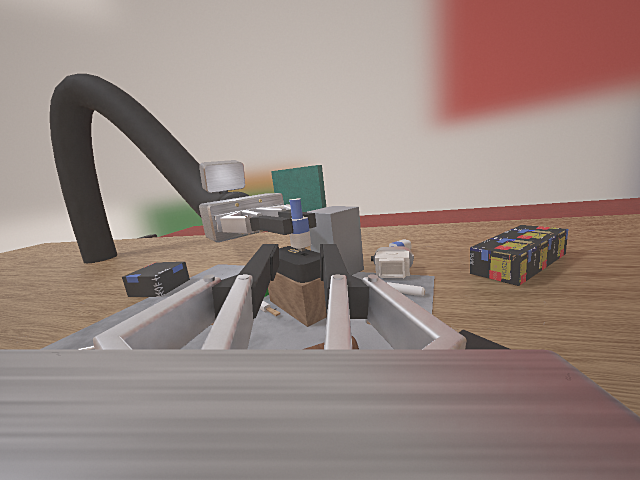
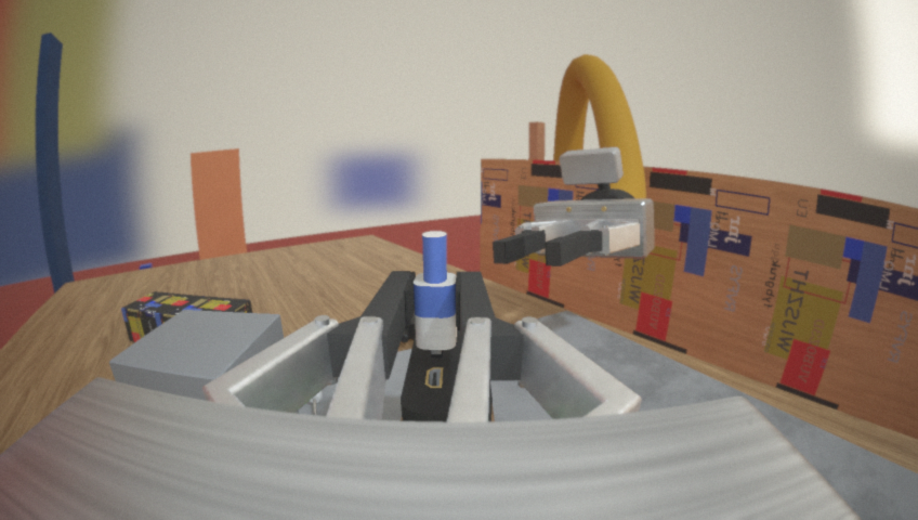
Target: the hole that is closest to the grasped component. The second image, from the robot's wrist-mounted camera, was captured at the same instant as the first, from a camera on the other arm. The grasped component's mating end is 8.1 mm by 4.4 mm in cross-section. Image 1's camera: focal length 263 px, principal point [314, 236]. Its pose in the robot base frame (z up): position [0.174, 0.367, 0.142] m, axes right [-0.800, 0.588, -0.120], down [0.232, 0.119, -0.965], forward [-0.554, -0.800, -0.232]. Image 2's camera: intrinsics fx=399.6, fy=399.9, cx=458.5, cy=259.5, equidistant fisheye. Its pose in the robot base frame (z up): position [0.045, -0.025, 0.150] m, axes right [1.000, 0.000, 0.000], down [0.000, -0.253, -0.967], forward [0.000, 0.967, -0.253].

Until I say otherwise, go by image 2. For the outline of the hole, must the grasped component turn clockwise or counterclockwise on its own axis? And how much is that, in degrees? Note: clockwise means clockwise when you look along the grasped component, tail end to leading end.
Unclear from this view: probably between 21 deg clockwise and 8 deg counterclockwise. A closer look or another angle would help.
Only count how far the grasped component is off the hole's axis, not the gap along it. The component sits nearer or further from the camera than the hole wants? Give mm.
Nearer, 4.1 mm.
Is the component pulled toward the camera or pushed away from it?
pulled
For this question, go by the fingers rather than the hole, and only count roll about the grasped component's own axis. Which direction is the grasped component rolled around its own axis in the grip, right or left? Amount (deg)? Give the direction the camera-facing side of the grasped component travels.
Unclear from this view: somewhere between 6 deg left and 23 deg right. A closer look or another angle would help.
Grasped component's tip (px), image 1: [301, 250]
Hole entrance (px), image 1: [304, 254]
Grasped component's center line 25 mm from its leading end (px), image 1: [298, 227]
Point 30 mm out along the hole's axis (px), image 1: [300, 226]
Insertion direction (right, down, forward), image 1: [0.12, 0.97, 0.23]
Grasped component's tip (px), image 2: [437, 350]
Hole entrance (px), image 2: [436, 353]
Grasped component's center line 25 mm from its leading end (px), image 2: [435, 299]
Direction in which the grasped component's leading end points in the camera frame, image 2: [0.00, 0.97, 0.25]
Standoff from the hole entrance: 3.9 mm
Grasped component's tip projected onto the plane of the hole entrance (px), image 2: [437, 357]
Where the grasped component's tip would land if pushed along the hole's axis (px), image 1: [302, 253]
